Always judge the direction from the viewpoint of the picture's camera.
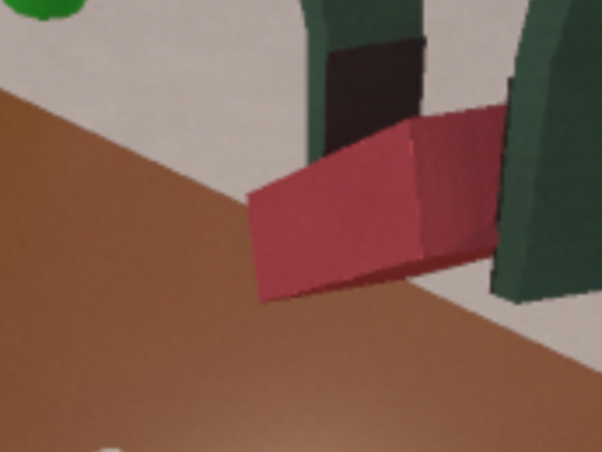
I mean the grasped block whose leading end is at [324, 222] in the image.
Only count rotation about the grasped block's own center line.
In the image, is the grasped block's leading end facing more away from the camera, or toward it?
toward

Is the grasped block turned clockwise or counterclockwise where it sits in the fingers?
counterclockwise

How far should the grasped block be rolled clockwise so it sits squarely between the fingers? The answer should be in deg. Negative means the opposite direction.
+19
